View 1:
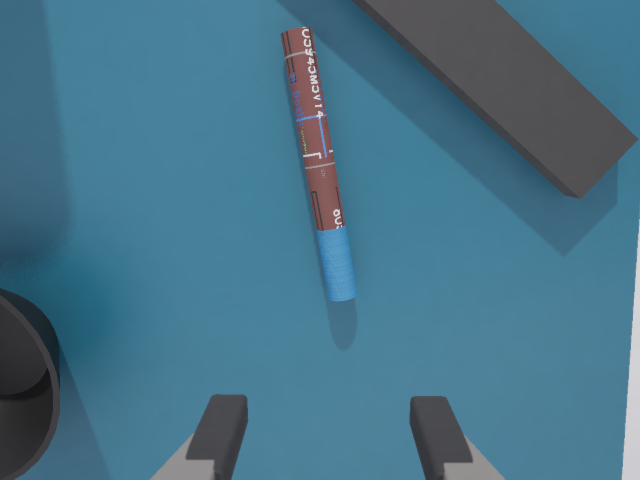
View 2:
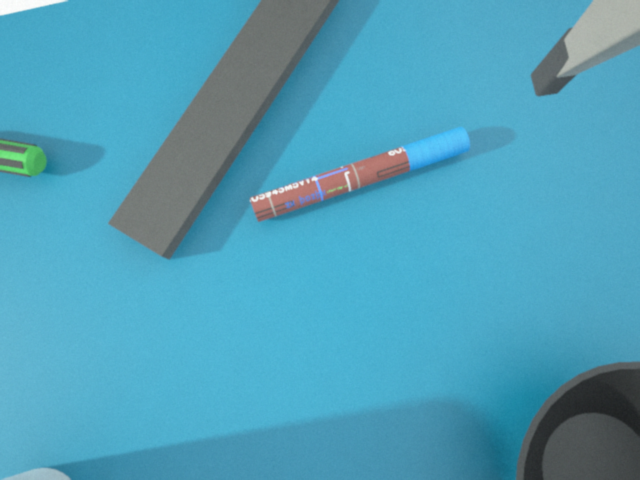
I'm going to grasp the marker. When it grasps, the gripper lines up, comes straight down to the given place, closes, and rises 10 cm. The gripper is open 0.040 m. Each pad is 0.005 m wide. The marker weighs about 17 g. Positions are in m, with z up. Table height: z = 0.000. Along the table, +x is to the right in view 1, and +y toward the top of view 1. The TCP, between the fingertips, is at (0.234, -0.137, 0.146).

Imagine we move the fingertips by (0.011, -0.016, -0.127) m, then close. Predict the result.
The fingers miss it, and close on air.

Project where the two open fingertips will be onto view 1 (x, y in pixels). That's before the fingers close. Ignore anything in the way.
(312, 295) and (387, 296)

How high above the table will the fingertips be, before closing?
0.019 m

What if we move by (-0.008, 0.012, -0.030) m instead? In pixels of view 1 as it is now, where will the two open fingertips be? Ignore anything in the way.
(237, 316) and (366, 317)

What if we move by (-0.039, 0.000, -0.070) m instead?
(184, 305) and (282, 306)
